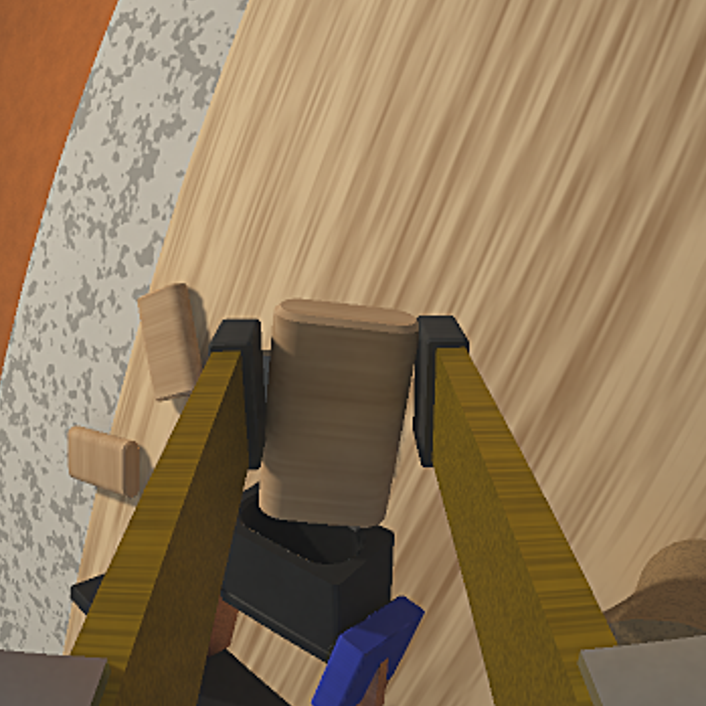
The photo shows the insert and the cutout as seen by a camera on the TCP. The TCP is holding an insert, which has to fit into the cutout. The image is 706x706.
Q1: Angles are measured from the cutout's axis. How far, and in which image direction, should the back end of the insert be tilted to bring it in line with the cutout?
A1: 7° to the left

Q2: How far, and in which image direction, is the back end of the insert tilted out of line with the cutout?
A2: 7° to the right

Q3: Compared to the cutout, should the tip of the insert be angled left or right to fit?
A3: Right.

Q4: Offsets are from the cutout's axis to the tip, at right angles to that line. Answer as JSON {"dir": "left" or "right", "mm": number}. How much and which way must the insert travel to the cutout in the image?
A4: {"dir": "left", "mm": 5}

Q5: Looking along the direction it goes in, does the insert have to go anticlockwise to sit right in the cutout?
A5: No

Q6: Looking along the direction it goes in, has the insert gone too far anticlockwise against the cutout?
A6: Yes

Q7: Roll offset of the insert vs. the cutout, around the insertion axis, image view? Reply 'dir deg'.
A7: ccw 38

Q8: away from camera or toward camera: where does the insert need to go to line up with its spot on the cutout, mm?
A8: away from camera, 5 mm

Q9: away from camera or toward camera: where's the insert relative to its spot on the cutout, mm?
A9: toward camera, 5 mm

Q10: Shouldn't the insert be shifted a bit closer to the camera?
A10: No
